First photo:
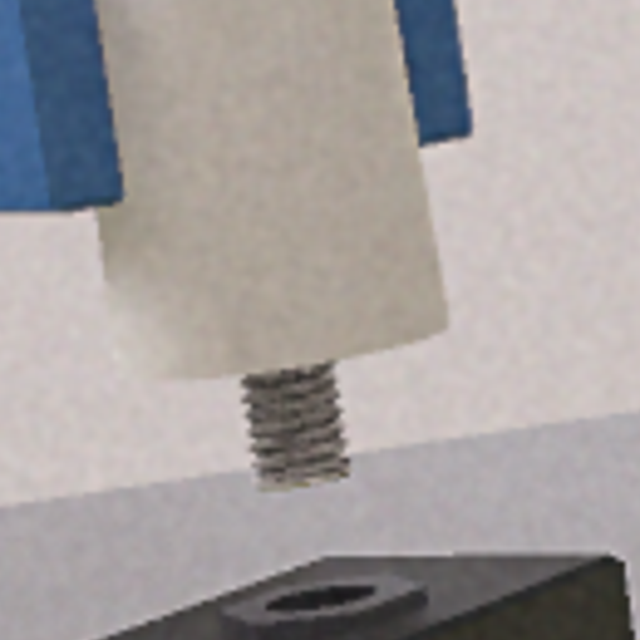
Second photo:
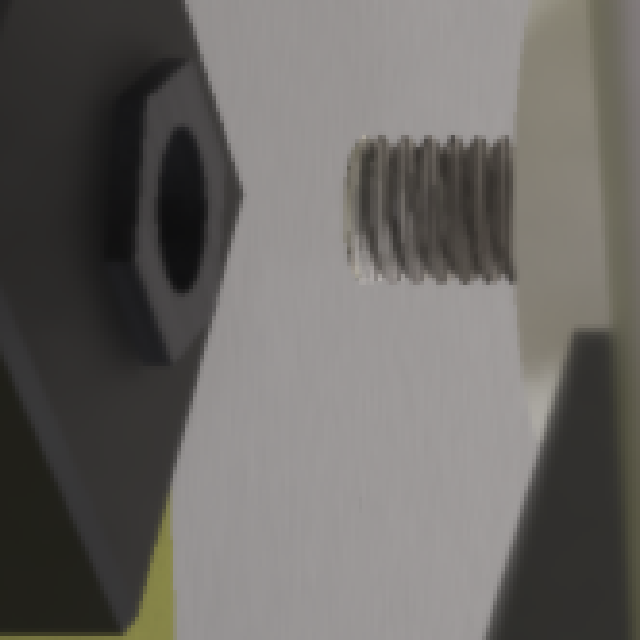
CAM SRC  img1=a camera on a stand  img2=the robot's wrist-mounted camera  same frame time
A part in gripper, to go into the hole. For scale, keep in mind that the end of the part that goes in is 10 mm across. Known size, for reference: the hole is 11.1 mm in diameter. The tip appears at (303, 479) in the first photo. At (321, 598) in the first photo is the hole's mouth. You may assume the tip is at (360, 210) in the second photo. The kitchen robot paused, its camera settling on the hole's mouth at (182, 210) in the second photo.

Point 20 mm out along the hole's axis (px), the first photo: (290, 395)
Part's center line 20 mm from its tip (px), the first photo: (272, 276)
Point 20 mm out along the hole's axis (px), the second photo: (487, 210)
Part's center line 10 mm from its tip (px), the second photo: (513, 210)
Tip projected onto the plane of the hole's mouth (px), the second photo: (182, 210)
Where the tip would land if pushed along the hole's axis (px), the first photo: (321, 598)
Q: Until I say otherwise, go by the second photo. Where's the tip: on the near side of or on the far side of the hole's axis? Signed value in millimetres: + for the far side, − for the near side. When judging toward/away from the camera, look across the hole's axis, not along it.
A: 0.0
